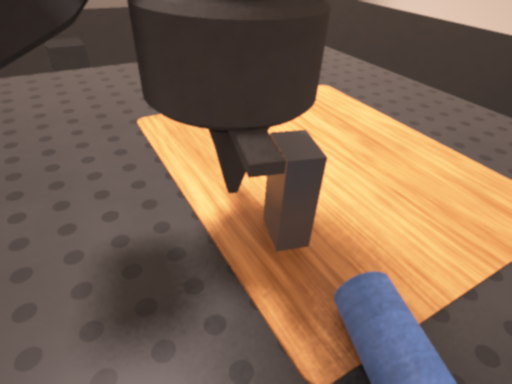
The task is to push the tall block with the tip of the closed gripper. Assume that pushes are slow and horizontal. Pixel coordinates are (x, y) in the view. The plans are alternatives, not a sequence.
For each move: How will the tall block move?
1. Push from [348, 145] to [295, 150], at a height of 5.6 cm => It starts to tip over.
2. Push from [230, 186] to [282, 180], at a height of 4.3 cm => It starts to tip over.
